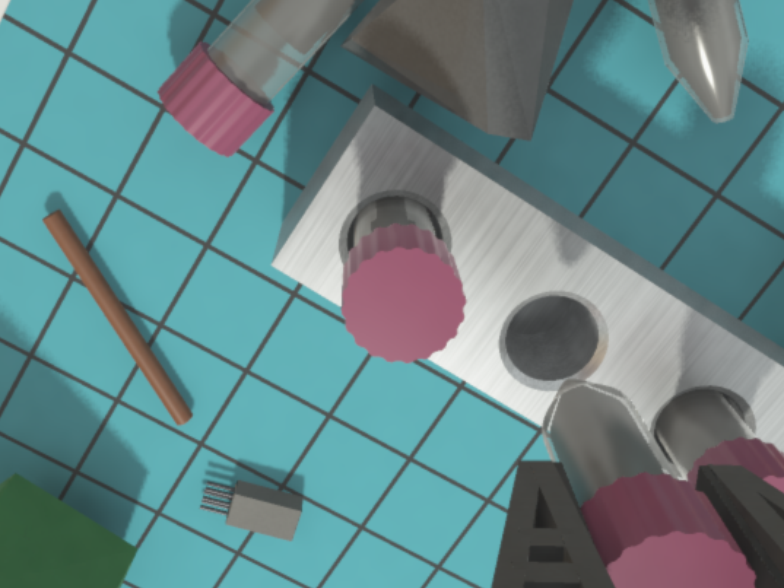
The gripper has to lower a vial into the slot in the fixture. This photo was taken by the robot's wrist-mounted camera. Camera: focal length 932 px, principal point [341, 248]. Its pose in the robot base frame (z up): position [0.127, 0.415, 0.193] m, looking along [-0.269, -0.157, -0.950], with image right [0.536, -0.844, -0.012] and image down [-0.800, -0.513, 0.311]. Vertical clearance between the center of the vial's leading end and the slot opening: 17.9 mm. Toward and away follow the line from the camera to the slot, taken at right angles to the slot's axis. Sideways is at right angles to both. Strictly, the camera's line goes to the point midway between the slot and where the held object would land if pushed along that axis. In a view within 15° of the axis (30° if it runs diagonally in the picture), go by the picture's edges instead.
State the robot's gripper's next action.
It's lined up and straight, so guide it straight in.

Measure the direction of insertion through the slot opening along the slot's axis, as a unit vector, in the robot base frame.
[0.00, 0.00, -1.00]

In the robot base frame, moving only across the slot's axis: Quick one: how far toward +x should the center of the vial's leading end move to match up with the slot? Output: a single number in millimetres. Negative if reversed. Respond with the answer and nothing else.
1.0

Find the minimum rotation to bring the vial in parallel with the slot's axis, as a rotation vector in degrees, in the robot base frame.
[0, 0, 0]
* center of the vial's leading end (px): [571, 388]
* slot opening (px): [553, 342]
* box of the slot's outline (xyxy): [506, 298, 600, 384]
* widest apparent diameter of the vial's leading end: 22 px
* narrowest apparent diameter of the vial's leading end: 20 px
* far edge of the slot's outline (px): [572, 379]
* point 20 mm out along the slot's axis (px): [577, 389]
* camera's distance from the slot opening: 18.5 cm
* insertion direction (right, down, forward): [0.01, -0.31, 0.95]
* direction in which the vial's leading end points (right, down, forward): [0.01, -0.31, 0.95]
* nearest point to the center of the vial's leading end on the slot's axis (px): [574, 383]
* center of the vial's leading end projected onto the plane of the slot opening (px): [550, 346]
